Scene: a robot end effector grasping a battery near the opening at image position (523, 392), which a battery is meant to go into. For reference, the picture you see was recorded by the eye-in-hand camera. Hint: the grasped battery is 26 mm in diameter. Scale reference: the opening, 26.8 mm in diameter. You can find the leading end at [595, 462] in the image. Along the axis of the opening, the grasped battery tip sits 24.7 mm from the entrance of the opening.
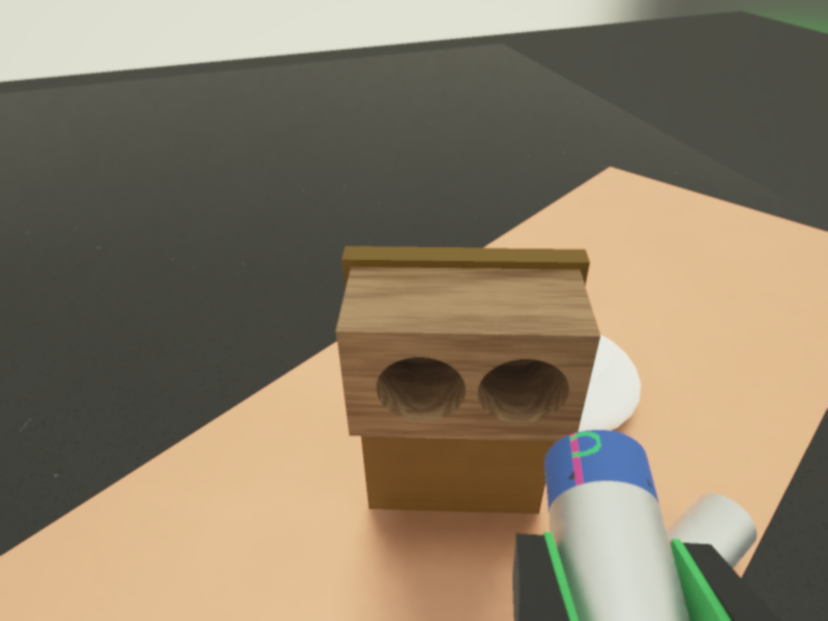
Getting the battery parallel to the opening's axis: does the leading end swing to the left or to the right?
left
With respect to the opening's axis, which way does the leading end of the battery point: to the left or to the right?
right
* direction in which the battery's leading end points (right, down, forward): [0.11, -0.60, 0.79]
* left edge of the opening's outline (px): [478, 399]
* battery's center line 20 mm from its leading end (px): [606, 530]
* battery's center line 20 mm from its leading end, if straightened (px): [611, 531]
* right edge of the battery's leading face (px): [647, 457]
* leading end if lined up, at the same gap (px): [532, 460]
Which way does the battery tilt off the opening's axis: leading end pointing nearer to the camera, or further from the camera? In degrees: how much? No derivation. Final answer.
further, 2°
